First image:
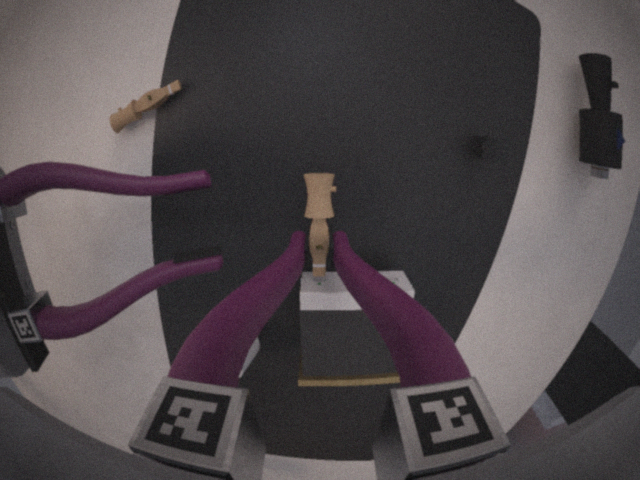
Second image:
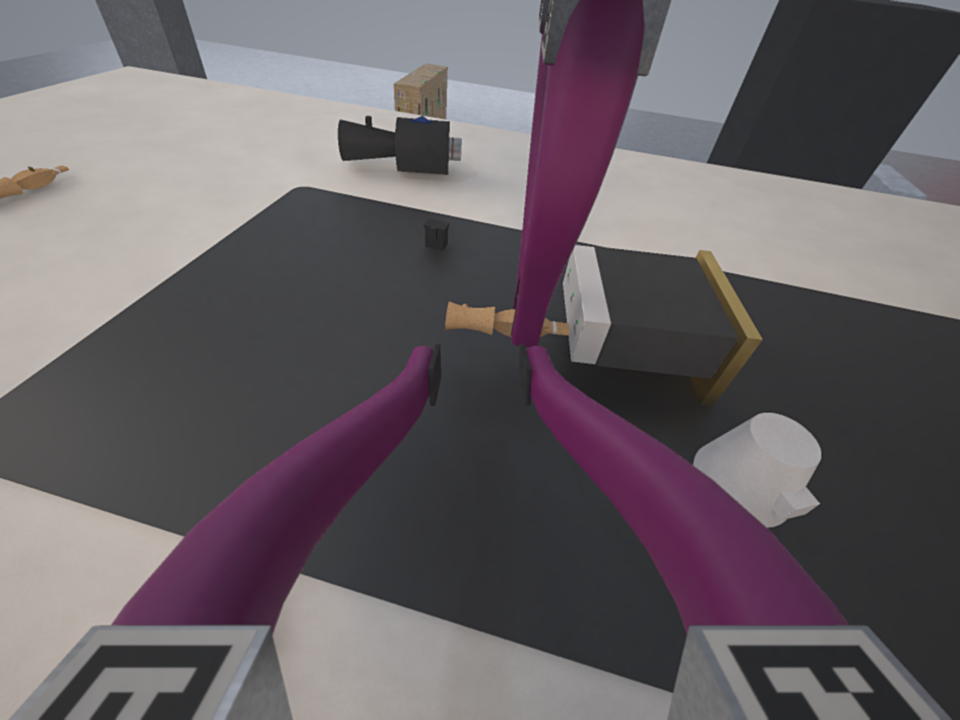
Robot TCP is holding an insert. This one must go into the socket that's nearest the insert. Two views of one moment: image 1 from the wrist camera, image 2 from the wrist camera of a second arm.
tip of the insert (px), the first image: [319, 275]
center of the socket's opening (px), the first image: [319, 280]
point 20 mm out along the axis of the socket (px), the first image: [319, 245]
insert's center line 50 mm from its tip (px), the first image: [319, 180]
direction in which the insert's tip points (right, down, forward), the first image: [0.00, 0.93, 0.35]
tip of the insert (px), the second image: [568, 329]
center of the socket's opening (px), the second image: [574, 330]
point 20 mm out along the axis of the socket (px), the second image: [529, 324]
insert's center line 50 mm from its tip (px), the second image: [454, 316]
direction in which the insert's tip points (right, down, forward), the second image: [0.99, 0.11, 0.01]
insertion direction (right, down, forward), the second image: [0.99, 0.11, 0.01]
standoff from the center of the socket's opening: 2.7 mm
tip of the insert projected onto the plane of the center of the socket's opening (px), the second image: [574, 330]
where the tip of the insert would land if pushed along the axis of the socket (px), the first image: [319, 280]
